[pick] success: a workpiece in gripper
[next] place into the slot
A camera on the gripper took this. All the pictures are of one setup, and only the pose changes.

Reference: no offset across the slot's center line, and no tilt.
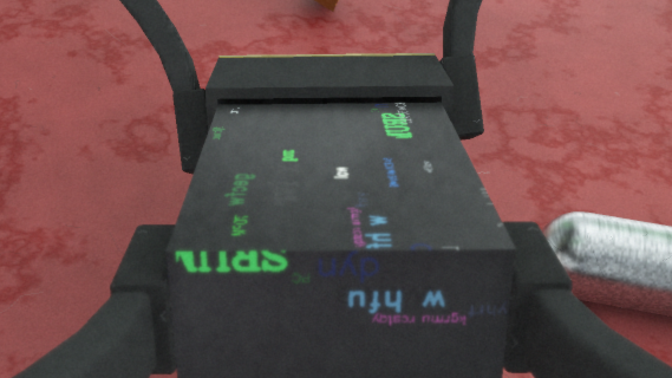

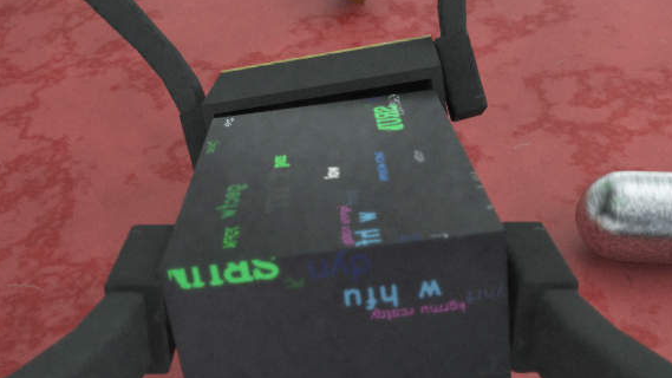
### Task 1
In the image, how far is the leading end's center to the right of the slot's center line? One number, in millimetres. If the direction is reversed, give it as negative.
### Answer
-0.1

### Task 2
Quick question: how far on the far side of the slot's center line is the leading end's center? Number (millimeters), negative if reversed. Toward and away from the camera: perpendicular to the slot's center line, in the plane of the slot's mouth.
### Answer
-0.2

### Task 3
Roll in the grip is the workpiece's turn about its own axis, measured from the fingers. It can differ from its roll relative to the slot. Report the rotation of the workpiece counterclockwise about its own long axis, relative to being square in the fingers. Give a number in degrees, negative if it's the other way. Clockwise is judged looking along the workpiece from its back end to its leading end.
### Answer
+7

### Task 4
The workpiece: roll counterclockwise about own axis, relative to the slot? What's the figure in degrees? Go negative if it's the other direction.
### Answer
-3

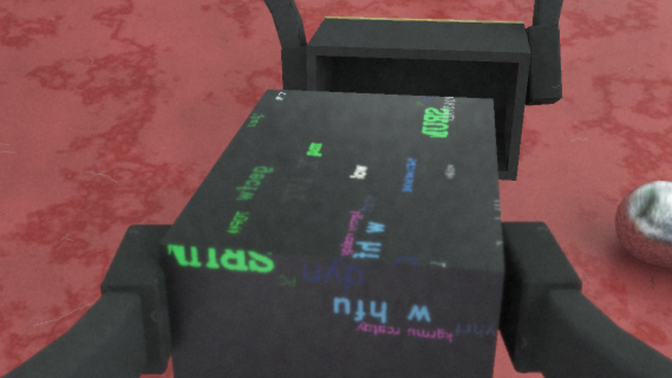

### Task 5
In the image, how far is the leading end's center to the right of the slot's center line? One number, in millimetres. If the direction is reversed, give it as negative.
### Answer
-5.7

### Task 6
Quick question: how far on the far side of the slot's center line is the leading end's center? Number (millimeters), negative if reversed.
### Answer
-0.3

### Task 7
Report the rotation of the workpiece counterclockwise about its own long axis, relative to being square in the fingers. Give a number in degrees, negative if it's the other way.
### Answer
0

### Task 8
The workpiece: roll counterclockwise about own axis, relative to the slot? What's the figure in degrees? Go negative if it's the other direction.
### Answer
0

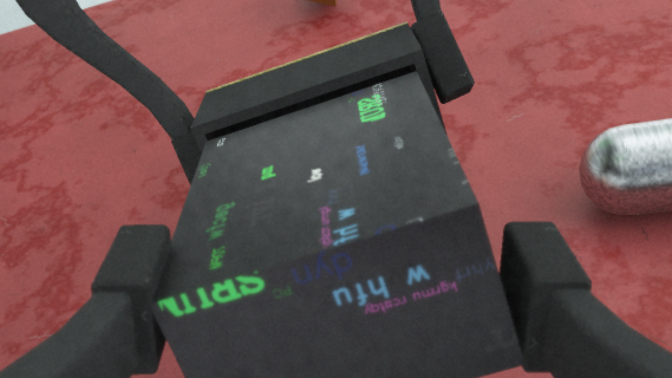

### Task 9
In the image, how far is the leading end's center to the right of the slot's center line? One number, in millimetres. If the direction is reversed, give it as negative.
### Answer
+0.2

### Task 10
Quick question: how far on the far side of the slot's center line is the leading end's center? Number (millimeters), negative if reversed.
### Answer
-0.2

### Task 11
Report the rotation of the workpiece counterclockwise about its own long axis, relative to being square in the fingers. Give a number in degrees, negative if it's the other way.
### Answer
+19

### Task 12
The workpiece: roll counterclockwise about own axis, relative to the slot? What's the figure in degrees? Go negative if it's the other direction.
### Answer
0

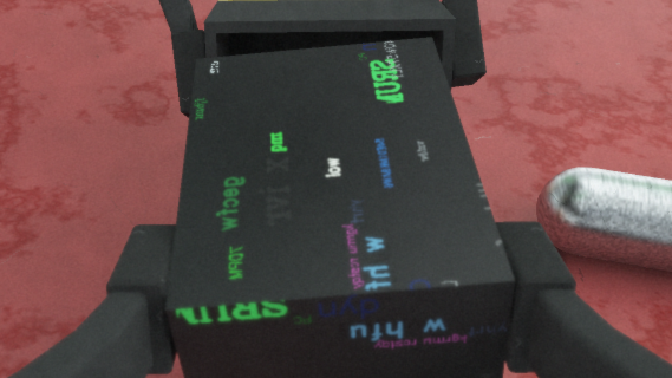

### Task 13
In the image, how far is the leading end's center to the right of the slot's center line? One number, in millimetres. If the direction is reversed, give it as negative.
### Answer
-2.3

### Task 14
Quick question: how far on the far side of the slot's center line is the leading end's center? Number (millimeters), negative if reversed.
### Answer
-0.3

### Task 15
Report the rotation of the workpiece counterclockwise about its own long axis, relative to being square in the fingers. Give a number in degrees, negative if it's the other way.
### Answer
+4

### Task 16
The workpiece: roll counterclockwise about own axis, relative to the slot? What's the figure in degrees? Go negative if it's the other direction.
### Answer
+4

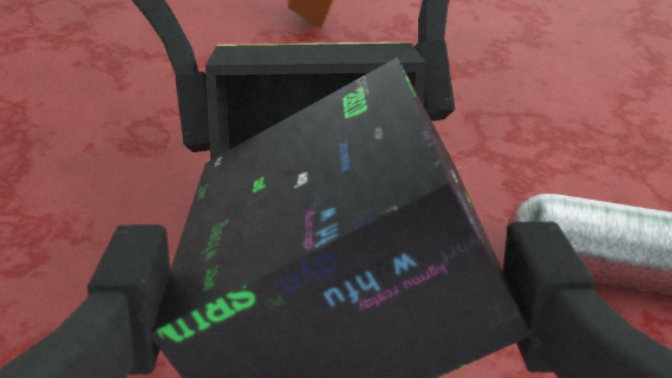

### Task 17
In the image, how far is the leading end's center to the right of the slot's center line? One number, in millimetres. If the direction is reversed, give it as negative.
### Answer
+2.2

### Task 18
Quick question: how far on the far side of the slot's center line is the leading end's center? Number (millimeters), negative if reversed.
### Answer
+0.8

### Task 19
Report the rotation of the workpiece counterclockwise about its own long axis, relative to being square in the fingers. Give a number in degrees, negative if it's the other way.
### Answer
+29

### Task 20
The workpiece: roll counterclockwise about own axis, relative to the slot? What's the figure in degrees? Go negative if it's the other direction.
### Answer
+29

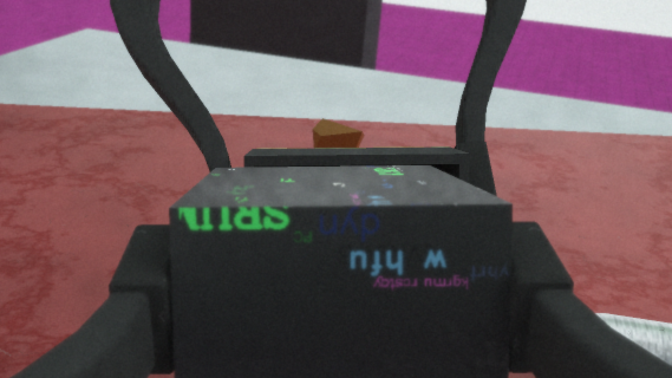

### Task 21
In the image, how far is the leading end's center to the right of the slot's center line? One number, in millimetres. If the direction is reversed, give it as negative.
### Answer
-7.5

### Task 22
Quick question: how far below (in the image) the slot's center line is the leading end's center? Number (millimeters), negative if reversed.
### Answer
-1.0

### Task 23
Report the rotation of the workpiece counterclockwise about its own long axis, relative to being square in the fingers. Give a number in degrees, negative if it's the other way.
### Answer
0

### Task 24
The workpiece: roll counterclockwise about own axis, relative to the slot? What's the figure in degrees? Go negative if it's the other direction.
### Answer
0

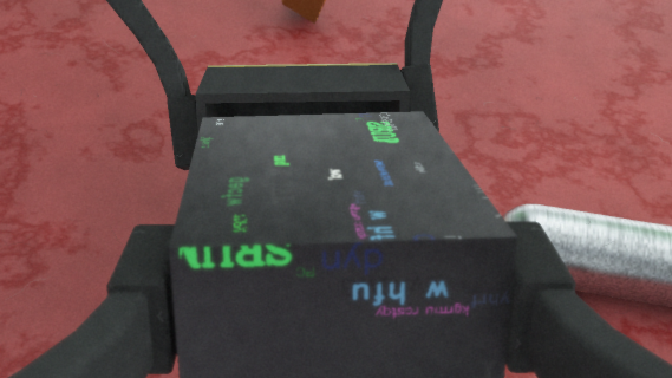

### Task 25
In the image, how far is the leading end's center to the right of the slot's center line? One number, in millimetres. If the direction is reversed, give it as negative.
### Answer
+2.2

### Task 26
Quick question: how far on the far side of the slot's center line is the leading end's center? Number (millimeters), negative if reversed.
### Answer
-5.3

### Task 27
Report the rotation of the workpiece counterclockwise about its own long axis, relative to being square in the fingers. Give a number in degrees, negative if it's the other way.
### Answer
0

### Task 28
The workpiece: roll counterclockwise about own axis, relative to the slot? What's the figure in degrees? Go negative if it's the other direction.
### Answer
0
